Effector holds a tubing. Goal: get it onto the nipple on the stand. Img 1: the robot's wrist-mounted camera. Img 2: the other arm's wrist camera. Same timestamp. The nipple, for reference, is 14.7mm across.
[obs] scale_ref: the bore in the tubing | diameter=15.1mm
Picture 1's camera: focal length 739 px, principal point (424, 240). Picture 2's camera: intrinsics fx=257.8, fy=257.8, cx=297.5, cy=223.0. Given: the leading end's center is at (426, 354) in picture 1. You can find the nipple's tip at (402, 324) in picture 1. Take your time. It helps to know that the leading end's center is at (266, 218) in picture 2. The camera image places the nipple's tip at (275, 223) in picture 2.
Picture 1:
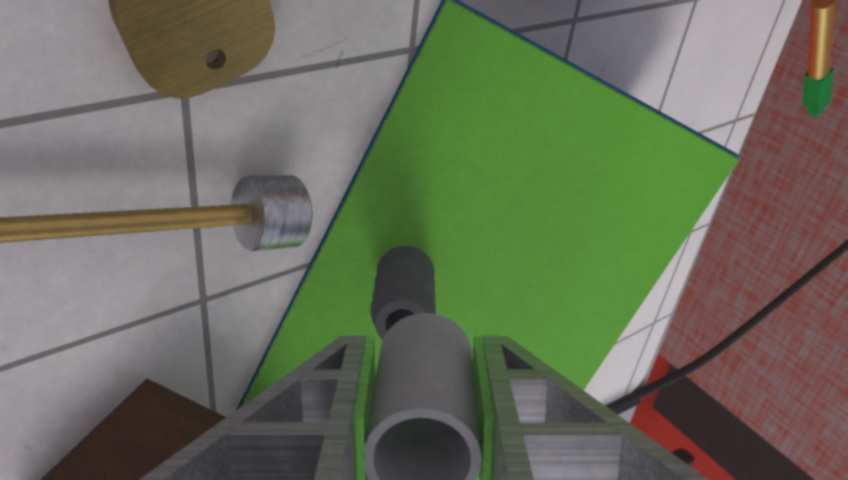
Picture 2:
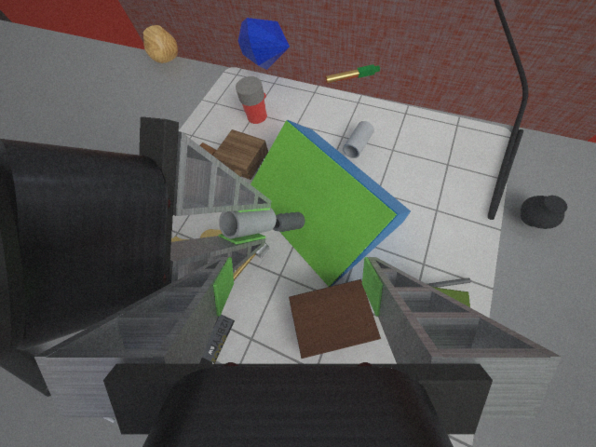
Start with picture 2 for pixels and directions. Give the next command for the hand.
Shift the tubing 4.6 mm down in the image and 2.2 mm farther from the camera. Then guide it straight on.
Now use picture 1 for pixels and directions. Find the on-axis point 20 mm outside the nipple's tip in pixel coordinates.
(399, 371)
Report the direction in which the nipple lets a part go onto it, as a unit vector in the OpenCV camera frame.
[0.00, -0.33, 0.94]
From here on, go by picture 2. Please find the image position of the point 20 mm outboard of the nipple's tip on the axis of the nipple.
(257, 226)
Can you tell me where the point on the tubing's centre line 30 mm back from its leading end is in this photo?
(234, 223)
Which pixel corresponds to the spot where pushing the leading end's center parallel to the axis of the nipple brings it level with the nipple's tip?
(277, 217)
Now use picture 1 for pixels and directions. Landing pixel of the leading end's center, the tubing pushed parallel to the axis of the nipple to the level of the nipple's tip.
(425, 326)
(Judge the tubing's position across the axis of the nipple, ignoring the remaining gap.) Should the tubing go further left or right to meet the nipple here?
left
